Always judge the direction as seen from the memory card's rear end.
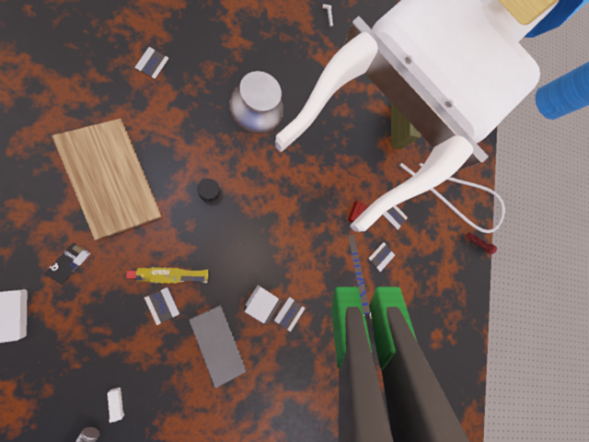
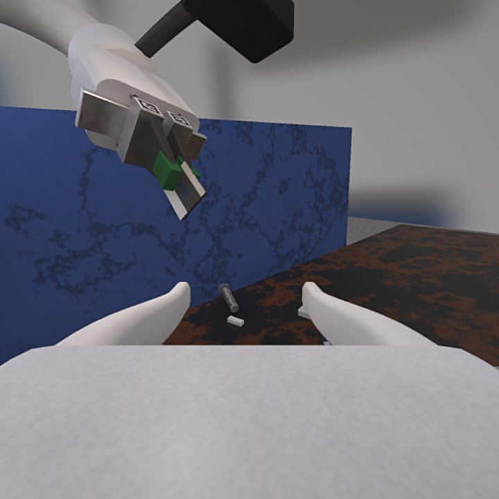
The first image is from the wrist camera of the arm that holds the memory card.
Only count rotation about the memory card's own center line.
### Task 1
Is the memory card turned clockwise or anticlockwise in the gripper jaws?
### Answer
Anticlockwise

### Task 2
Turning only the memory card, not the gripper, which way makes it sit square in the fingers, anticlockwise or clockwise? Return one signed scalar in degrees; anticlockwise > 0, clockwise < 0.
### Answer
-16
